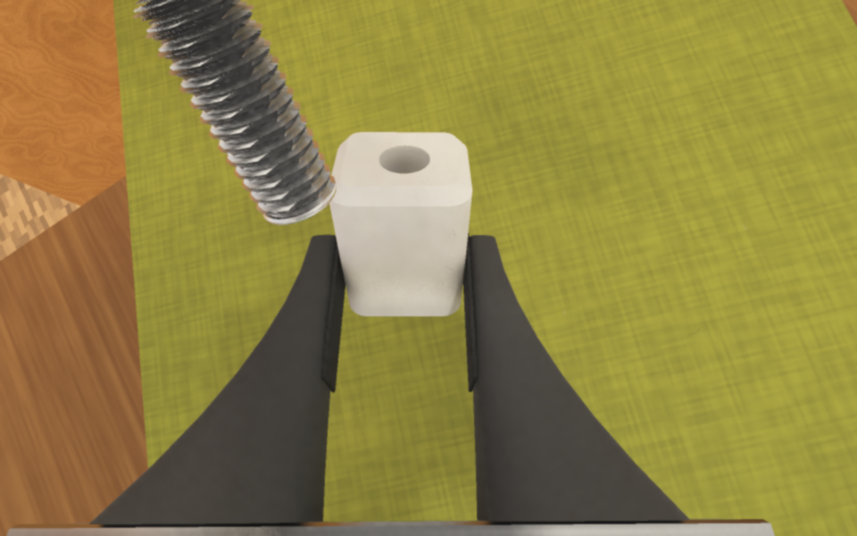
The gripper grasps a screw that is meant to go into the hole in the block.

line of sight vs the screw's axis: 62°
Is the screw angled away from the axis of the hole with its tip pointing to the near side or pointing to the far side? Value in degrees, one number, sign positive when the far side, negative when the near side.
-5
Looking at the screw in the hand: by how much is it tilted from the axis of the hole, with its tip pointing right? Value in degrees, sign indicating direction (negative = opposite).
14
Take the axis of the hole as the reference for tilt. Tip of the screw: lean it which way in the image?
Left
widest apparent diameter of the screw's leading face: 78 px
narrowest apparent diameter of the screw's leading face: 37 px
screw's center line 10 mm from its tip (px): (247, 104)
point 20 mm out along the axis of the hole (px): (400, 39)
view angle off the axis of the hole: 58°
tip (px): (301, 201)
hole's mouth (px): (404, 158)
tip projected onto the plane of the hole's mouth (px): (327, 306)
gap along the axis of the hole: 16.5 mm
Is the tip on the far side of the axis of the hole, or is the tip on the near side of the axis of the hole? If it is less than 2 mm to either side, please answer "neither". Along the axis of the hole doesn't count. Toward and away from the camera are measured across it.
near side
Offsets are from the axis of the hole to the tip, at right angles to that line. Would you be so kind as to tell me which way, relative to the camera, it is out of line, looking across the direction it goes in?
Toward the camera
